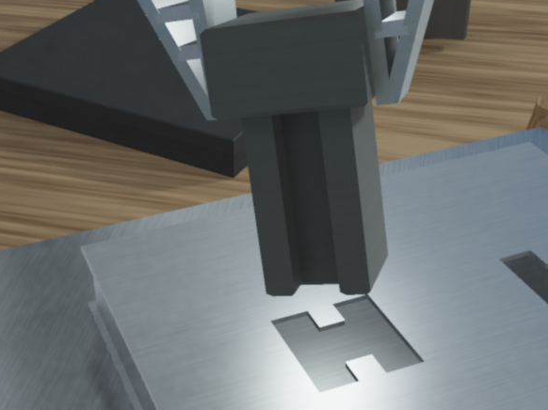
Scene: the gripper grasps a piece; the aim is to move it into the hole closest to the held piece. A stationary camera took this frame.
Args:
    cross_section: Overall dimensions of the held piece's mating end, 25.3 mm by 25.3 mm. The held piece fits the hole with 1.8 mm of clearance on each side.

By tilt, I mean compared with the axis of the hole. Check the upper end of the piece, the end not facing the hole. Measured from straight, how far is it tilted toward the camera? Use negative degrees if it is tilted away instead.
-17°
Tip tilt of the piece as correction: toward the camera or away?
As correction, the tip should be tilted 17° away from the camera.
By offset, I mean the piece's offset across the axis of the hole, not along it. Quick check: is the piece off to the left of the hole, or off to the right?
It's off to the left.
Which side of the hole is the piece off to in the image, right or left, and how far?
Left, 5.0 mm
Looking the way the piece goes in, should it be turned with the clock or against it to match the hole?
Against it
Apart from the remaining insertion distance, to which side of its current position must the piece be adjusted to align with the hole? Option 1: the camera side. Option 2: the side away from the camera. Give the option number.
1
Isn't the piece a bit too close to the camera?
No
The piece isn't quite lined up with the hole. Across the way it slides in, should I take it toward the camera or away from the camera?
toward
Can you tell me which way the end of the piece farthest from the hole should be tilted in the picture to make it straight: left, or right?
Right
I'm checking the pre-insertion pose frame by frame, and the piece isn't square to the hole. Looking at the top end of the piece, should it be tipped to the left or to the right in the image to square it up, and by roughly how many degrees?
To the right, about 10°
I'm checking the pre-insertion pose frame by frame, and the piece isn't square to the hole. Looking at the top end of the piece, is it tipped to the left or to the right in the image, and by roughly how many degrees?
To the left, about 10°
